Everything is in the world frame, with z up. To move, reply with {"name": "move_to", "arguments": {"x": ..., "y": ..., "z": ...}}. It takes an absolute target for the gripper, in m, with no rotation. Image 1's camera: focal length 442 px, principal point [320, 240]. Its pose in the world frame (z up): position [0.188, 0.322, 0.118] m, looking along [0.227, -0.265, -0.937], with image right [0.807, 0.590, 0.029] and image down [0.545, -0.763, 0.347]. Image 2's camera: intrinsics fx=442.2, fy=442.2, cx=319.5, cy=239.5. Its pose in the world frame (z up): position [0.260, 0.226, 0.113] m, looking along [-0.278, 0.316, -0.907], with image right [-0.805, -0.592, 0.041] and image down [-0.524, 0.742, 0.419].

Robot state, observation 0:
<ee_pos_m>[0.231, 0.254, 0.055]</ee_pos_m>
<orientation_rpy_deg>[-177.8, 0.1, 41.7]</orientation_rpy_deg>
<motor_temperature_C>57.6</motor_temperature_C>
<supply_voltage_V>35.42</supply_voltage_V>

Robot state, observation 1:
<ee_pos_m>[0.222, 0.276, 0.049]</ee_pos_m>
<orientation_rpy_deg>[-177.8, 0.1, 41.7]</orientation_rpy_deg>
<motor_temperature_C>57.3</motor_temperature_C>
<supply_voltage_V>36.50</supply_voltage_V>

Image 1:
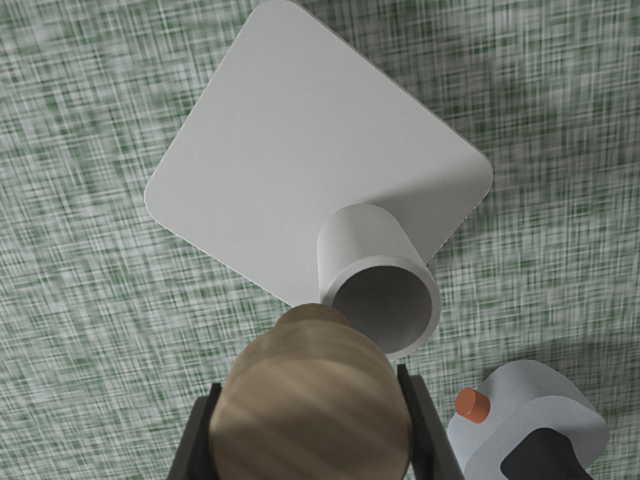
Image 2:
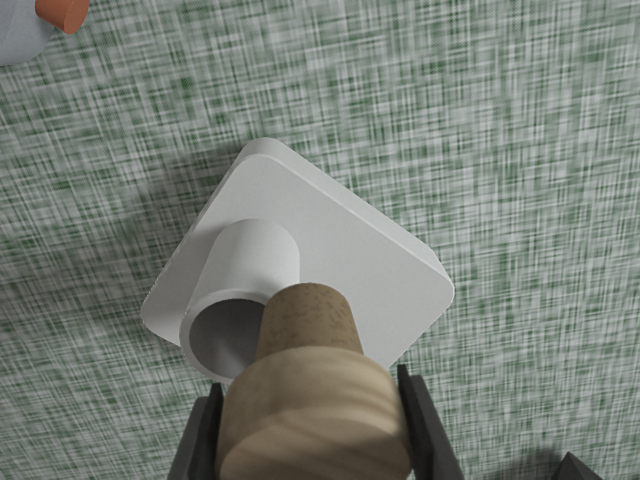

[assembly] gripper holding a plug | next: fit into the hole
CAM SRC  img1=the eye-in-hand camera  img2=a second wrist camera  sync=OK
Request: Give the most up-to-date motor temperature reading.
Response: 57.3 C
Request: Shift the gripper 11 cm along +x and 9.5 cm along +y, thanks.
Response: {"name": "move_to", "arguments": {"x": 0.332, "y": 0.371, "z": 0.049}}
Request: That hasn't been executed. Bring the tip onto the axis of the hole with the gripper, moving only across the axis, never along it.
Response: {"name": "move_to", "arguments": {"x": 0.231, "y": 0.292, "z": 0.049}}
